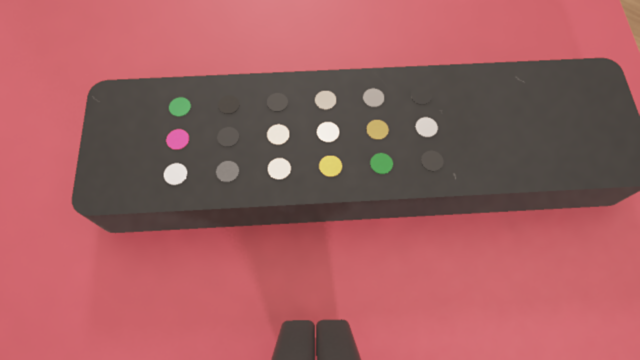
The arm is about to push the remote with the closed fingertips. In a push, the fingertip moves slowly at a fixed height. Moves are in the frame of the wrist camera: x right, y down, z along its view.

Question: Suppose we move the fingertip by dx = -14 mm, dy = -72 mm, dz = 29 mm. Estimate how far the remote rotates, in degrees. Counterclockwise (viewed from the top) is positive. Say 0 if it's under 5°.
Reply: -26

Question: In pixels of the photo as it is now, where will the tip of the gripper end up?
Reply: [275, 115]

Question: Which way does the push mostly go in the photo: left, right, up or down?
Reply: up

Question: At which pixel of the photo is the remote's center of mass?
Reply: [362, 143]

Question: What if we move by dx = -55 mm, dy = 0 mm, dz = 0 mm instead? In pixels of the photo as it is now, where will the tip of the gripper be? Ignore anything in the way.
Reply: [123, 355]
